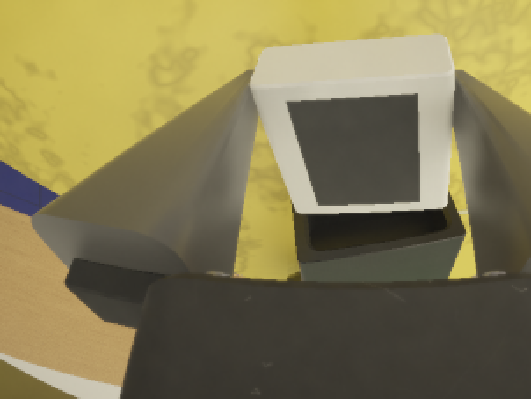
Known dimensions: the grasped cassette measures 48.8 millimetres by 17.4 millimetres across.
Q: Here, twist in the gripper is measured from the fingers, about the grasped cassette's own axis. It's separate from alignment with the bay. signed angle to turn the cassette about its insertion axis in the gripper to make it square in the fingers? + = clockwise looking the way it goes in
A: -3°

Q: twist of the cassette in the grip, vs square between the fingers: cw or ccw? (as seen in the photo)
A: cw

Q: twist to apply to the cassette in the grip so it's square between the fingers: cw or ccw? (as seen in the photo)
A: ccw

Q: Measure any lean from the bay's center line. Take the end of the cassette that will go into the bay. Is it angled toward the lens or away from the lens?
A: Away from the lens

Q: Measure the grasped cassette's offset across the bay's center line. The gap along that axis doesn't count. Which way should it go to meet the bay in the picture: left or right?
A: Right

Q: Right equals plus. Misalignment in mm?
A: -2.9 mm

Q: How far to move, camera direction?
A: 4.2 mm away from the camera.

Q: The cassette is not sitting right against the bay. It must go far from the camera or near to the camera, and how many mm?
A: Far from the camera, by 4.2 mm.

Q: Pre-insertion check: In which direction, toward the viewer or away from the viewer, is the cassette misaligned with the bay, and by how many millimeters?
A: Toward the viewer, 4.2 mm

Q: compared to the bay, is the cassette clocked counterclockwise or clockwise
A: clockwise

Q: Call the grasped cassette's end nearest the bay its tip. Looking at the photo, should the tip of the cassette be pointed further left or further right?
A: It should be pointed further left.

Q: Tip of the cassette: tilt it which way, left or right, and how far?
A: 7° to the left

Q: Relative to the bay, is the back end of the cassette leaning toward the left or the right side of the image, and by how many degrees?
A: Toward the left side, 7 degrees
